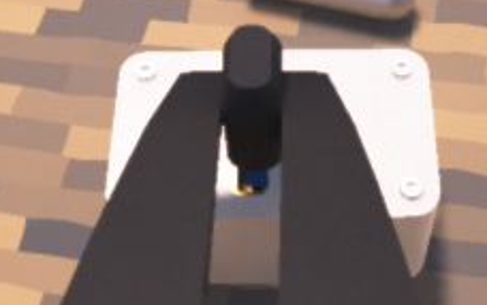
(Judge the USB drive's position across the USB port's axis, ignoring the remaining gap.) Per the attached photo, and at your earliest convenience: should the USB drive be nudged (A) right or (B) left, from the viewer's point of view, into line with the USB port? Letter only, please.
B
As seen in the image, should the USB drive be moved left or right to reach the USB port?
Left
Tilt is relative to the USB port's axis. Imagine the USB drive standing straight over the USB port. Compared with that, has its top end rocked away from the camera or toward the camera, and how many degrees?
Toward the camera, 3 degrees.
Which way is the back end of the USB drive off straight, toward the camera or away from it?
Toward the camera, by 3°.
